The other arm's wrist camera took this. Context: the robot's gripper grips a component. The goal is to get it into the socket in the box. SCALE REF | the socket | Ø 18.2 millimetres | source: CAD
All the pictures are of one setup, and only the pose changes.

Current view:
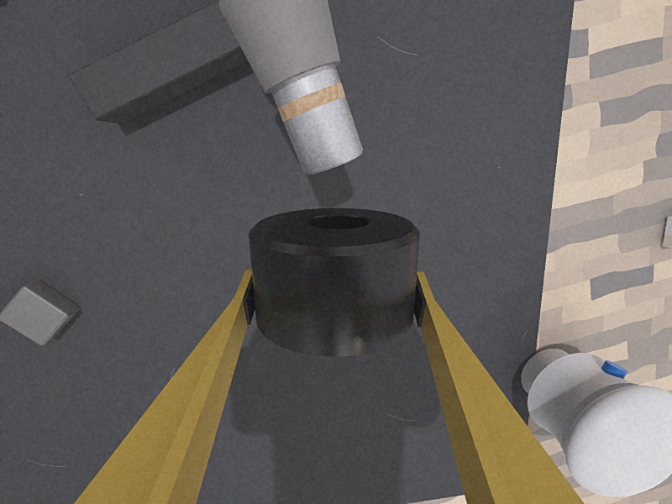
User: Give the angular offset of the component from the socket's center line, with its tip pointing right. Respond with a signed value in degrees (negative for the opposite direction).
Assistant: 20
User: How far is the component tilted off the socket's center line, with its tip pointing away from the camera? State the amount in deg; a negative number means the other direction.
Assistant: 4
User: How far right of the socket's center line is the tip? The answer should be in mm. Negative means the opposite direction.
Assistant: -1.1

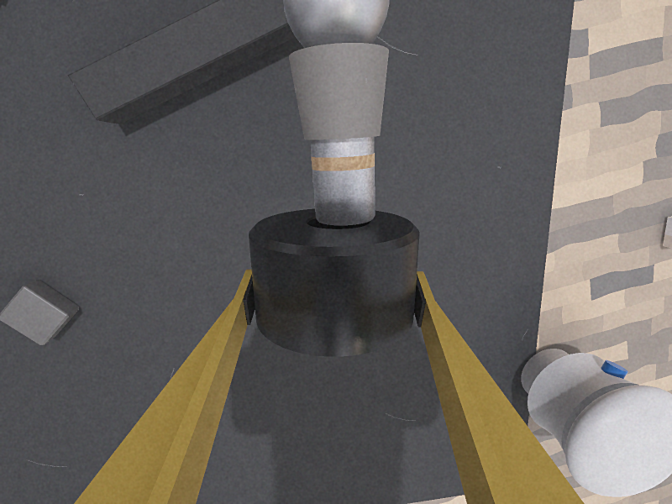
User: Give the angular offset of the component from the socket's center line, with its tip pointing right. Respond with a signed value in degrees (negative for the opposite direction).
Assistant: 2
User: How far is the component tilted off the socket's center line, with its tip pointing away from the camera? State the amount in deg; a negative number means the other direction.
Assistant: 1
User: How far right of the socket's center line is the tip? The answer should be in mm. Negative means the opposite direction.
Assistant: 2.2
